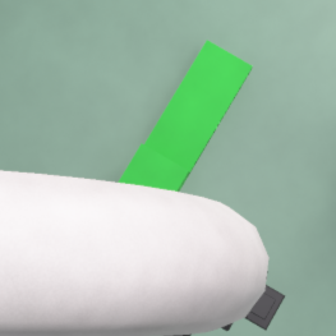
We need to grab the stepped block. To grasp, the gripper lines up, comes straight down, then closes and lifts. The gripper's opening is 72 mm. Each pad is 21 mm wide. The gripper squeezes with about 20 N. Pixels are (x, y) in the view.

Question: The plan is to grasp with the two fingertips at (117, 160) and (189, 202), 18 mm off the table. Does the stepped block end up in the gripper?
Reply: Yes.
